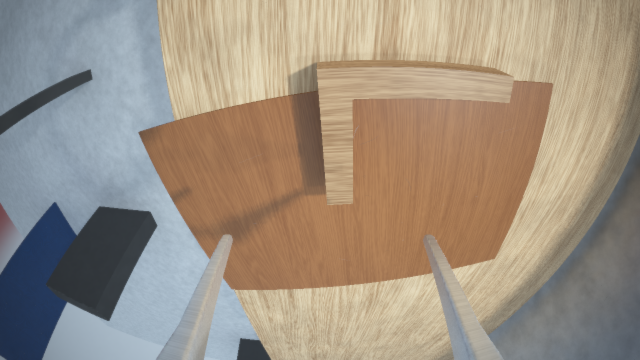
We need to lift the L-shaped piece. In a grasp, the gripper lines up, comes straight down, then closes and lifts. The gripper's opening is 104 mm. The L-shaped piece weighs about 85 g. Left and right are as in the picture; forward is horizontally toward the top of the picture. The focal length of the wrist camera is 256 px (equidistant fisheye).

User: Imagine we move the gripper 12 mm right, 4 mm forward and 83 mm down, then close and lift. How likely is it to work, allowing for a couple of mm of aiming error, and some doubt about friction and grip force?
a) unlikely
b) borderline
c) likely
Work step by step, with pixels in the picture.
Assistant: Open fingertips: (275, 154) and (407, 155)
Their height above the table: 18 mm
Way in: clear.
The fingers overlap it by 10 mm from their tips.
Width at the pads: 21 mm
Once gripped, the pads press on it about 5° from head-on.
Weight: about 85 g
Center of mass: (389, 105), 54 mm horizontally from the middle of where it's gripped
The pads can hold that.
Answer: c

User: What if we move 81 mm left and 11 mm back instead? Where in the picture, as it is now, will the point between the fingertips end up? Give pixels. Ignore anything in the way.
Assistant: (192, 246)

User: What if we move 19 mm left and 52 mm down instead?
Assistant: (298, 181)

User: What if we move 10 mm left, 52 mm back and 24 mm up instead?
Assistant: (311, 322)

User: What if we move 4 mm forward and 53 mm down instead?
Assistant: (327, 176)

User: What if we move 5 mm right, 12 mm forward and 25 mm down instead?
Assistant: (338, 193)

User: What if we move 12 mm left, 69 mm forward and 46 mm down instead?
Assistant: (306, 81)

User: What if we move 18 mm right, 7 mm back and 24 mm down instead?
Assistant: (357, 219)

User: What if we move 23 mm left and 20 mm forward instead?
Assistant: (280, 212)
